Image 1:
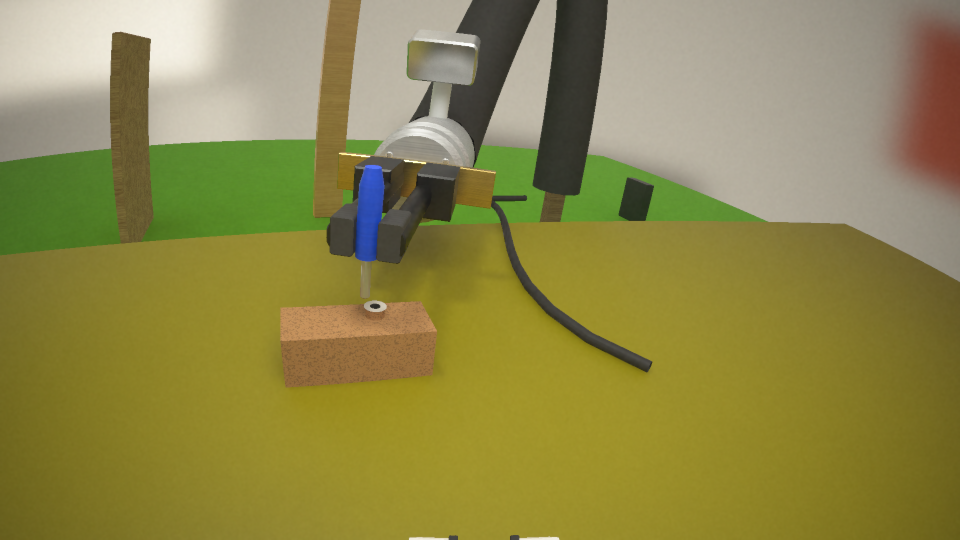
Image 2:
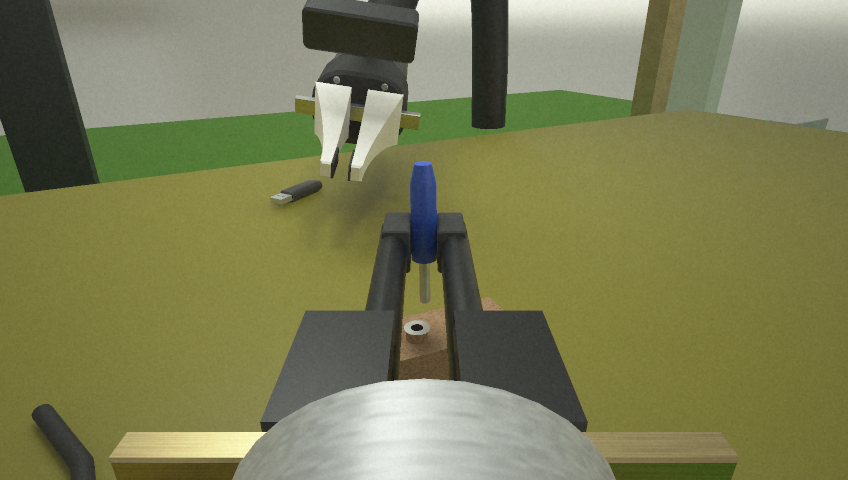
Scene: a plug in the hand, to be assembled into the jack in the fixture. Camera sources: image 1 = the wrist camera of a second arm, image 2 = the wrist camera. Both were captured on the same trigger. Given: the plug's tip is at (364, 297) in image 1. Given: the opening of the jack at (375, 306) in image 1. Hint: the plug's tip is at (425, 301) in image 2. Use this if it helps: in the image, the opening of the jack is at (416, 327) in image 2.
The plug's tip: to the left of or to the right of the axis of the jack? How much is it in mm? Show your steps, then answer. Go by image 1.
Leading end at (364, 297), jack at (375, 306)
Gap along the axis ≈ 7.2 mm
Pushed straight in, it lands at (364, 312)
Its miss has a component of 10.7 px left
Scale that way ≈ 2.39 px/mm
Offset = 10.7 / 2.39 = 4.5 mm
Answer: Left, 4.5 mm
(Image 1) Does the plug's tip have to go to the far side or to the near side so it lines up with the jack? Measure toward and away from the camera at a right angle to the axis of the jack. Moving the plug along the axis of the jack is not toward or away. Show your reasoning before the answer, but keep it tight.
Image 1: leading end at (364, 297), jack at (375, 306)
Image 2: leading end at (425, 301), jack at (416, 327)
Let g be the gap along the axis, d the offset away from image 1's camera, and s the offset to the right in image 1
s ≈ -4.5 mm
In image 1 it looks 3.5 mm out along the axis: 0.87 g + 0.49 d + 0.01 s = 3.5
In image 2 it looks 9.6 mm out along the axis: 0.83 g - 0.54 d - 0.12 s = 9.6
Solving: g = 7.2 mm, d = -5.6 mm
Answer: Far side
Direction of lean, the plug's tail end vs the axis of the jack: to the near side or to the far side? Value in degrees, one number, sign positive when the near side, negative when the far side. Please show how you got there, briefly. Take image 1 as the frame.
If it were straight, the plug would be seen about 62° from end-on
It's seen about 60° from end-on
Its tail end leans 62 - 60 = 2° to the near side, so its leading end points to the far side
Answer: 2
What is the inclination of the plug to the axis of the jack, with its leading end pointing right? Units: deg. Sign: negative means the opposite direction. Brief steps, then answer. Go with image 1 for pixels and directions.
Leading end at (364, 297)
50 mm back along its center line: (372, 175)
If it were straight, that would be at (371, 174)
The difference has a component of 1.5 px right
At about 2.75 px/mm, that's 1.5 / 2.75 = 0.5 mm
Its tail end leans asin(0.5 / 50) = 1° that way, so its leading end points left
Answer: -1
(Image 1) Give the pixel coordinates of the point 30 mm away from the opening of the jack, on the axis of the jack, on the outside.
(378, 239)
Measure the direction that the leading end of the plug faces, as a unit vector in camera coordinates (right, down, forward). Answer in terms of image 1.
[-0.16, 0.90, 0.41]
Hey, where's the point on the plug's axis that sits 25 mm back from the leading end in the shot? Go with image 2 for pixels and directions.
(424, 240)
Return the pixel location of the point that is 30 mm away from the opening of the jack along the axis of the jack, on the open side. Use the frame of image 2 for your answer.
(416, 254)
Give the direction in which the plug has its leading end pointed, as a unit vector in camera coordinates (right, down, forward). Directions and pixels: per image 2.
[0.02, 0.92, 0.38]
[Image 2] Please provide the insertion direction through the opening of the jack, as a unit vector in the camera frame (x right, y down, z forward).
[0.00, 0.92, 0.40]
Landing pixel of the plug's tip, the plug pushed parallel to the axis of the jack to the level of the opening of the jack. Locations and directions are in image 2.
(425, 318)
